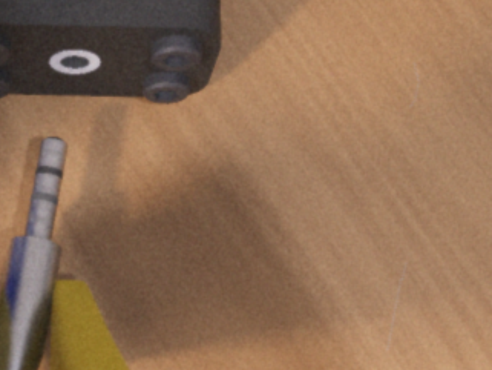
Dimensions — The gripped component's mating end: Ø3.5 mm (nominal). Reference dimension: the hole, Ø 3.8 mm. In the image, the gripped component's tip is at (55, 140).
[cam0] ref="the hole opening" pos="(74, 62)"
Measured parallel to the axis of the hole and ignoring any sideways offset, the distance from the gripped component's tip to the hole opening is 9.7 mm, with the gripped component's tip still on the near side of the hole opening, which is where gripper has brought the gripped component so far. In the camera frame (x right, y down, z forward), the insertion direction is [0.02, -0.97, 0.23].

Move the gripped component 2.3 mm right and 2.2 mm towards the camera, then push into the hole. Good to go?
Not yet. Tilt the gripped component's rear end 9° right, pivoting on its tip. Then make that move, and slide it straight in.
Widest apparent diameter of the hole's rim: 30 px
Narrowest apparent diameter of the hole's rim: 14 px
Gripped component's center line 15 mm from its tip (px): (34, 252)
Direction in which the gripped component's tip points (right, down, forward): [0.18, -0.96, 0.22]
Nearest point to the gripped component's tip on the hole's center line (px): (73, 133)
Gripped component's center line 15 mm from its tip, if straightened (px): (53, 254)
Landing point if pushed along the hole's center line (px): (56, 69)
